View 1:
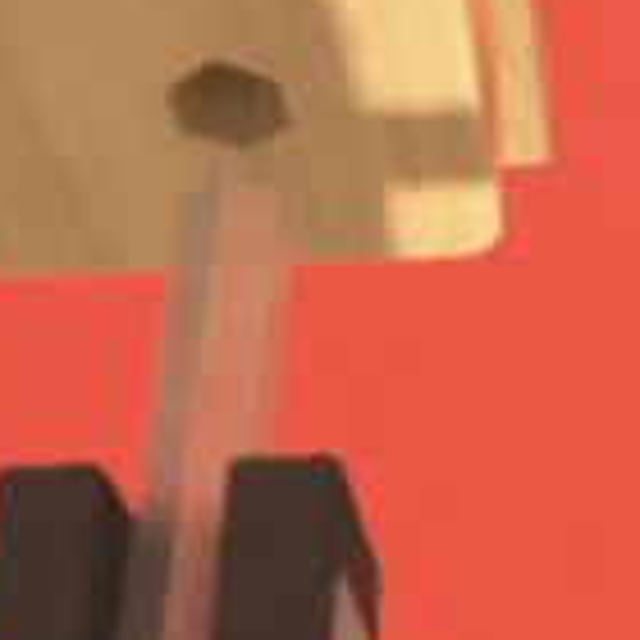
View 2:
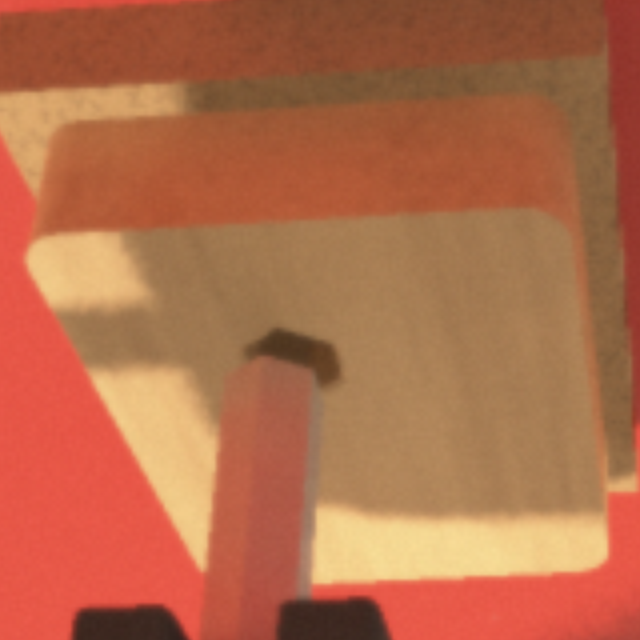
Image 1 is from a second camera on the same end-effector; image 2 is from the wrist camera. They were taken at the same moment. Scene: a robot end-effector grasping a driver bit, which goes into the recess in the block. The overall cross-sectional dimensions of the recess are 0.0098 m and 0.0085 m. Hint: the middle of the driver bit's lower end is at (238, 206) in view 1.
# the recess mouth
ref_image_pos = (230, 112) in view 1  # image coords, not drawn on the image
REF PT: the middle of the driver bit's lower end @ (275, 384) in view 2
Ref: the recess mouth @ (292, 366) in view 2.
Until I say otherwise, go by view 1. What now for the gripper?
Move the driver bit 1.4 mm left and 4.2 mm towards the camera. Then slide it straight in.
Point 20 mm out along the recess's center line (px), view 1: (205, 318)
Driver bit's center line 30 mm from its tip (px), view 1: (196, 539)
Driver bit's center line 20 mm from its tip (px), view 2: (259, 572)
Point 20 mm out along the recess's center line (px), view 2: (276, 546)
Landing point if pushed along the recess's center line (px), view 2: (280, 334)
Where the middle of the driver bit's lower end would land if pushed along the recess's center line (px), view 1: (244, 152)
